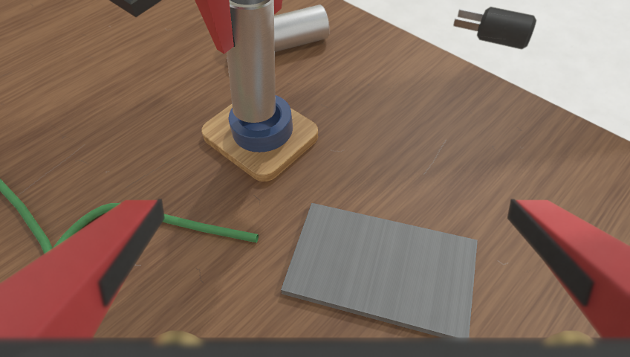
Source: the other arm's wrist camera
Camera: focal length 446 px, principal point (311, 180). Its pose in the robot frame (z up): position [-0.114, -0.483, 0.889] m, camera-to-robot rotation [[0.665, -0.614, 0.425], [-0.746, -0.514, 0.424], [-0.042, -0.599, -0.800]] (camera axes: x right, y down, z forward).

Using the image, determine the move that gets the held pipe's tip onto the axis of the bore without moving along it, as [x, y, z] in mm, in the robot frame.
[5.3, 2.8, 0.0]

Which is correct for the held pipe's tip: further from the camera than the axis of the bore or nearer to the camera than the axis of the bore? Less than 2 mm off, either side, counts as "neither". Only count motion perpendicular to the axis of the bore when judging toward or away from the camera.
Nearer

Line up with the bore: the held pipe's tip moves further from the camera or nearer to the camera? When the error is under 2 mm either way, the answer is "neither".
Further

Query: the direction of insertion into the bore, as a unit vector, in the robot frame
[0.00, 0.00, -1.00]

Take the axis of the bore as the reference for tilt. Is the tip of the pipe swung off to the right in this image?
No.

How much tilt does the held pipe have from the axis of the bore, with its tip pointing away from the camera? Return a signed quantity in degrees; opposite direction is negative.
-5

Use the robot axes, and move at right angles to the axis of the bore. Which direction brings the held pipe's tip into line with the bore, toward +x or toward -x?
+x

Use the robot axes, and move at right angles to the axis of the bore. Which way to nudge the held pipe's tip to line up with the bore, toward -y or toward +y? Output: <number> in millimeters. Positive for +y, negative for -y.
3

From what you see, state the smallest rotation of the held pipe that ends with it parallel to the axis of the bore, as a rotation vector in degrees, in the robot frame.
[0, -8, 0]

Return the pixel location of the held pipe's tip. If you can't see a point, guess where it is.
(254, 108)

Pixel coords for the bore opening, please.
(259, 114)

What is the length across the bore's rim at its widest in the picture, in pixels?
41

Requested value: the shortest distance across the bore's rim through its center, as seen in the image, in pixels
29

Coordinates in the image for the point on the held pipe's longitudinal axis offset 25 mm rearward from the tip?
(251, 71)

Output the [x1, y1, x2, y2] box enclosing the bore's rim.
[239, 100, 280, 129]

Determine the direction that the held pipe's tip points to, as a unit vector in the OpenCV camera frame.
[-0.05, 0.68, 0.74]

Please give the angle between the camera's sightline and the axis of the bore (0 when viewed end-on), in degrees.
46

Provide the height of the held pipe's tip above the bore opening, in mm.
11

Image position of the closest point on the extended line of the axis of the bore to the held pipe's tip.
(257, 101)

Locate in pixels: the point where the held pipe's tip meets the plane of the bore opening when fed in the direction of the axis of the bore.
(256, 121)
